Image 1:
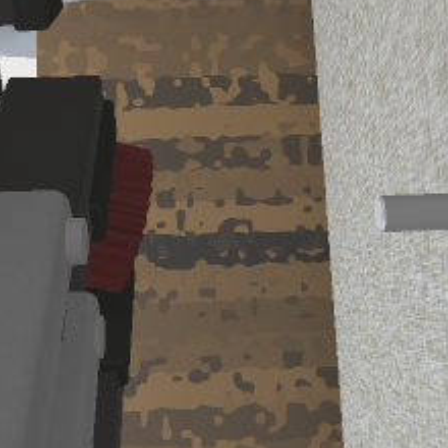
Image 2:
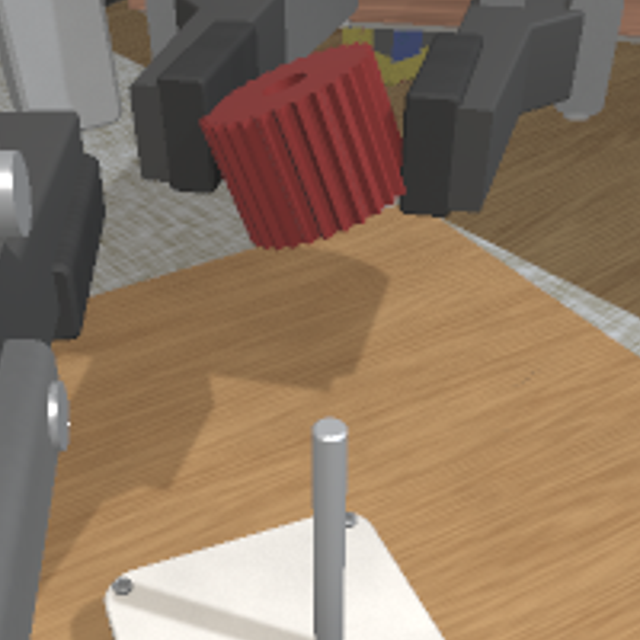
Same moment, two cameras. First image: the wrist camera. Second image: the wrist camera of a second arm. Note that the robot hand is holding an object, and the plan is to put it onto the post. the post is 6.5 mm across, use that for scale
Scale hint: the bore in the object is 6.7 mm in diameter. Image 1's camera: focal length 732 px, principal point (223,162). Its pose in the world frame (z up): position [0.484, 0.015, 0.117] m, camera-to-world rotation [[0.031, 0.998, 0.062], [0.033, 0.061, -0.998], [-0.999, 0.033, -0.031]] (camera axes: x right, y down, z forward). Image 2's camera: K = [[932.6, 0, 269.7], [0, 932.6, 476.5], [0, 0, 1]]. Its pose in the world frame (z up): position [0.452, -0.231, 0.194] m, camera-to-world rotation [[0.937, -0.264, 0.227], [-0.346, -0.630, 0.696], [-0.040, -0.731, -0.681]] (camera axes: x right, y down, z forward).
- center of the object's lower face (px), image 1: (132,219)
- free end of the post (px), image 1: (378,213)
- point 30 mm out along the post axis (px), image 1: (208,220)
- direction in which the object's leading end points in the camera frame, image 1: [0.93, 0.23, 0.29]
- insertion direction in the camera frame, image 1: [1.00, -0.03, 0.03]
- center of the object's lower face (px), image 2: (329,205)
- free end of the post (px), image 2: (329,427)
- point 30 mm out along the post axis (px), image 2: (330,281)
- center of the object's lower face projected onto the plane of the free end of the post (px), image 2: (329,430)
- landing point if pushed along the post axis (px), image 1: (377,211)
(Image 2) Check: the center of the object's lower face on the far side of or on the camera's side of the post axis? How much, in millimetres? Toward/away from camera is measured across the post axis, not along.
camera's side, 0.7 mm
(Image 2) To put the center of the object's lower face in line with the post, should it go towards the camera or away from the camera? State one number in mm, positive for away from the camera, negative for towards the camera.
0.7
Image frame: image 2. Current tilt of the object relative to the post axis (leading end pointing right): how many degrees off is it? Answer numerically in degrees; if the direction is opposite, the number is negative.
20
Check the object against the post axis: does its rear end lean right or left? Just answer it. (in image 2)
left
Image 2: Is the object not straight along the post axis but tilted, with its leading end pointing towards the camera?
yes
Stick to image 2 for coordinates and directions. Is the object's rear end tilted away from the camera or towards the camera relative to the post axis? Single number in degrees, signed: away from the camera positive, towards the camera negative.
7
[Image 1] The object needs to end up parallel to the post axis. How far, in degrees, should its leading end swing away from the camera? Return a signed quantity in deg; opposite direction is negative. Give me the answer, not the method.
-17
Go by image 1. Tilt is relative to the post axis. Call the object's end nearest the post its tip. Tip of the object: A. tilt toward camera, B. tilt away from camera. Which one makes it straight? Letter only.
A
